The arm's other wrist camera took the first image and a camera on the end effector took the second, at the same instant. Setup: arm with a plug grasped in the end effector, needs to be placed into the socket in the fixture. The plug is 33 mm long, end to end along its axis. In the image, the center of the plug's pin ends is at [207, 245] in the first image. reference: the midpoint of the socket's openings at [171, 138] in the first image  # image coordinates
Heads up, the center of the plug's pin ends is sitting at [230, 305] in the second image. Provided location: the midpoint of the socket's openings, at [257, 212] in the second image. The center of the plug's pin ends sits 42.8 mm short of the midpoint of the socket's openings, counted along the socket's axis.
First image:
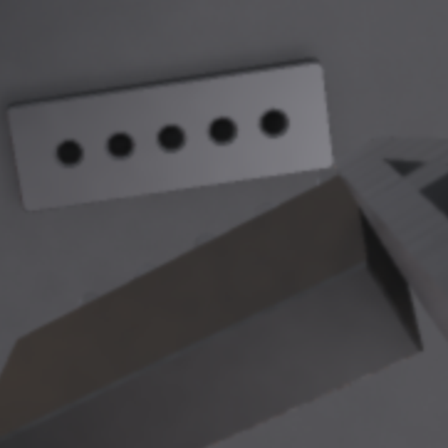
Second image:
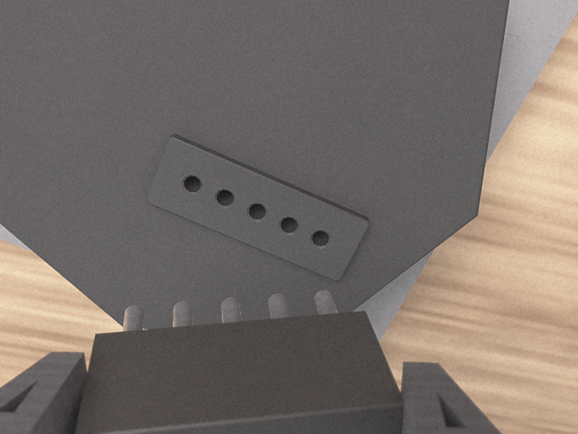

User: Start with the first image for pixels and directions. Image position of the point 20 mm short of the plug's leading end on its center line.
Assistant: [191, 334]
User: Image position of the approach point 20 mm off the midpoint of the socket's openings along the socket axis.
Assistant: [182, 177]
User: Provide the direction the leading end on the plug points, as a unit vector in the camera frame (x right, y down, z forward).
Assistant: [0.19, -0.25, 0.95]
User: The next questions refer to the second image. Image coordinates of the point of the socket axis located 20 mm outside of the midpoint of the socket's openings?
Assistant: [247, 251]
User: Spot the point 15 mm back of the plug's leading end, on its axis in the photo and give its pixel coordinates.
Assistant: [236, 360]
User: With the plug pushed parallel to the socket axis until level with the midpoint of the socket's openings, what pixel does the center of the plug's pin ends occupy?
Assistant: [255, 207]
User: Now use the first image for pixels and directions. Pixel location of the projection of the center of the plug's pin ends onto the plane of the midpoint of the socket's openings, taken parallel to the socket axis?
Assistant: [176, 144]
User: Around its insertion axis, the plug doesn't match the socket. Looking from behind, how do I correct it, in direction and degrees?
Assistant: Clockwise by 24°
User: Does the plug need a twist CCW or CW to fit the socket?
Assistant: It needs a 24° twist CW.
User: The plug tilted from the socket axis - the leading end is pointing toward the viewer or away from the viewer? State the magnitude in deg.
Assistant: 1 degree toward
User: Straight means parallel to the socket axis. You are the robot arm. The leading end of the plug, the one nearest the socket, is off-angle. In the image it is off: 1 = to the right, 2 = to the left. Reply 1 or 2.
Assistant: 1
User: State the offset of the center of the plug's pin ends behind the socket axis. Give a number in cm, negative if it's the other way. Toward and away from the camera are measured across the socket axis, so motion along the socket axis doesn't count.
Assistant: 0.1
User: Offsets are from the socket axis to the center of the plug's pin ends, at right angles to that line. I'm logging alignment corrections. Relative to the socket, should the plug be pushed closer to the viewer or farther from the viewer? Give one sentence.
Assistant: It should be pushed closer to the viewer.
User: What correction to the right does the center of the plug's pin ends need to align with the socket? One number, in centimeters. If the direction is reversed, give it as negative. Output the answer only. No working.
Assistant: -0.1
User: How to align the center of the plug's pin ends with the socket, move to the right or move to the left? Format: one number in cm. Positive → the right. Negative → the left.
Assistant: -0.1
